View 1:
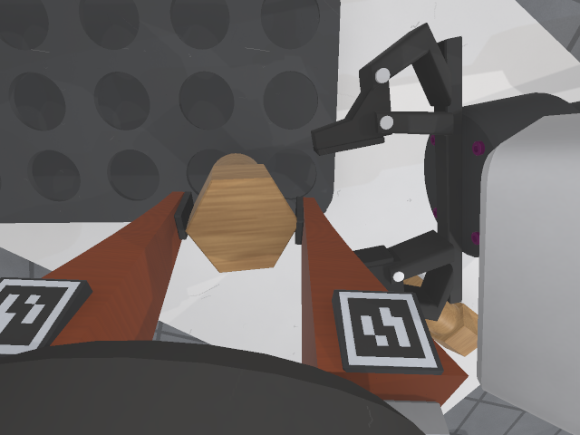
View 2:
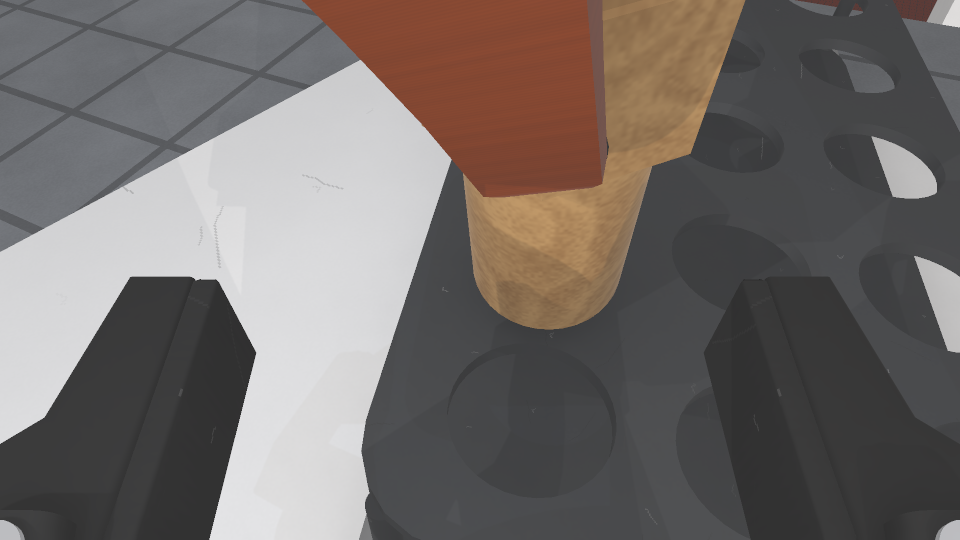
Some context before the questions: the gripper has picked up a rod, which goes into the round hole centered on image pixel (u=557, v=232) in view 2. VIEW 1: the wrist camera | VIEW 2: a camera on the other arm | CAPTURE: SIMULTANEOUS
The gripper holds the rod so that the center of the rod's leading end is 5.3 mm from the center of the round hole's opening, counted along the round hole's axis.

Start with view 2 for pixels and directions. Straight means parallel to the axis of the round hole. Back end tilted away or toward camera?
toward
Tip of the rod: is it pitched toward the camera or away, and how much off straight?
Away, 11°
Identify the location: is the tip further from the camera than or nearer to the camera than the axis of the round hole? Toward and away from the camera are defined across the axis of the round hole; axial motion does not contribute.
Nearer
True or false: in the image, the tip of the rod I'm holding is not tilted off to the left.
True
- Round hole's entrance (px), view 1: (212, 175)
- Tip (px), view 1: (236, 179)
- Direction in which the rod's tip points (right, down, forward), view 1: [-0.19, -0.34, 0.92]
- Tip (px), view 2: (546, 262)
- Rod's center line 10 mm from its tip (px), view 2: (548, 231)
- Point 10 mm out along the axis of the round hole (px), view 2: (565, 195)
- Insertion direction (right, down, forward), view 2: [-0.05, 0.65, 0.76]
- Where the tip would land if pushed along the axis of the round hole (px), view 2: (542, 281)
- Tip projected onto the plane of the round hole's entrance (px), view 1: (238, 177)
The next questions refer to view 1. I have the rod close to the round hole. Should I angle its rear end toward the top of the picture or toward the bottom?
Top
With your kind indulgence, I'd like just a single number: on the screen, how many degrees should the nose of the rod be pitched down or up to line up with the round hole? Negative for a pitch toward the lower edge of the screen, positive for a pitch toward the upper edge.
-4°
